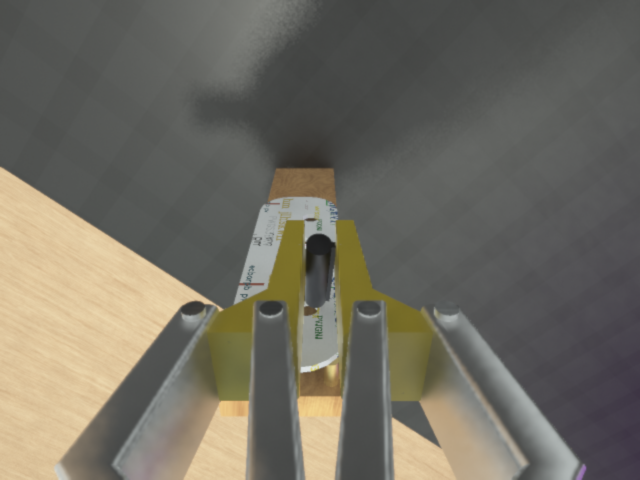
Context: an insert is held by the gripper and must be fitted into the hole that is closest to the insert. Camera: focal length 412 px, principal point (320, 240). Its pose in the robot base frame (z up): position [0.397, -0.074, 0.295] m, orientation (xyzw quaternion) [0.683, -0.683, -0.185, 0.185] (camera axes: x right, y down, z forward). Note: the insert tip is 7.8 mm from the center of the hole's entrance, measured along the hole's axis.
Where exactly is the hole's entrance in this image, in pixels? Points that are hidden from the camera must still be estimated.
(306, 308)

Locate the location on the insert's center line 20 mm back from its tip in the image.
(317, 269)

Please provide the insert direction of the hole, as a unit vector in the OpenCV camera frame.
[0.00, 0.86, 0.50]

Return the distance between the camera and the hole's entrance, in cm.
15.3 cm

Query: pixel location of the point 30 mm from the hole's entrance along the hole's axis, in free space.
(305, 237)

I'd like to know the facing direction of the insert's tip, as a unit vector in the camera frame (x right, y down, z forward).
[-0.04, 0.56, 0.83]

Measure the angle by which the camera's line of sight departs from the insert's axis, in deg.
26°

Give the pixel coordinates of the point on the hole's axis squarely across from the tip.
(306, 291)

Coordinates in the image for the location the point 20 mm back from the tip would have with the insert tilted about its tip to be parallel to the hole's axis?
(315, 249)

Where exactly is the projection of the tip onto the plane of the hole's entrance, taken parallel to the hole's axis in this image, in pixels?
(315, 315)

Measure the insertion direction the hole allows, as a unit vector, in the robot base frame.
[-1.00, 0.00, 0.00]

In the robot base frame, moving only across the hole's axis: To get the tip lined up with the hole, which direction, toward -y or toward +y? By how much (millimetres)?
+y, 3 mm

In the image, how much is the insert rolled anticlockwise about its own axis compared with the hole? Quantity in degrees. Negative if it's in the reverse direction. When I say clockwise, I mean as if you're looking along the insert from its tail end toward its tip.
0

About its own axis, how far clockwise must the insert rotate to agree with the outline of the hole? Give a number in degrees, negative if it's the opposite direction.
0

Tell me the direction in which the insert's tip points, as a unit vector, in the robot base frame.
[-0.90, 0.04, -0.43]

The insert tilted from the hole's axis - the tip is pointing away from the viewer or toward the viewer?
away

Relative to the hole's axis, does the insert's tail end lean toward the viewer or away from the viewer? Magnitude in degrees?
toward, 25°

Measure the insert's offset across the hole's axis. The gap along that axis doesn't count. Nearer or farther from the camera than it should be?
nearer

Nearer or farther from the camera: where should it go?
farther

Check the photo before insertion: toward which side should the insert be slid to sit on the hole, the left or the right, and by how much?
The left, 3 mm

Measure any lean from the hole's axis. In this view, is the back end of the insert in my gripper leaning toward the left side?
No
